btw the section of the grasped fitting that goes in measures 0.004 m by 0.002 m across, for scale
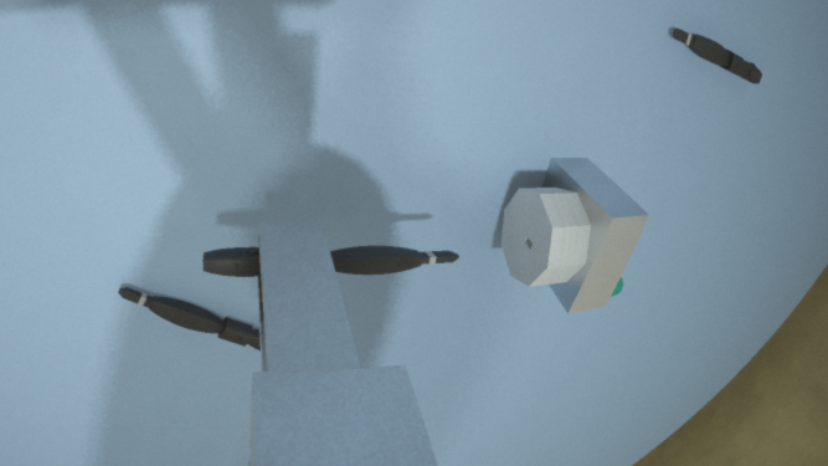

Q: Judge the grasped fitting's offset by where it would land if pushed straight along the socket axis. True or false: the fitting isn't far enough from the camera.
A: True
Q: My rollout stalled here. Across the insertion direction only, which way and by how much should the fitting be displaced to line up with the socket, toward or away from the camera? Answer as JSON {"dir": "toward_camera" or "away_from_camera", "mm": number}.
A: {"dir": "away_from_camera", "mm": 3.0}
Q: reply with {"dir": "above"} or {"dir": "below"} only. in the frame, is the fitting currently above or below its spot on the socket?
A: {"dir": "below"}
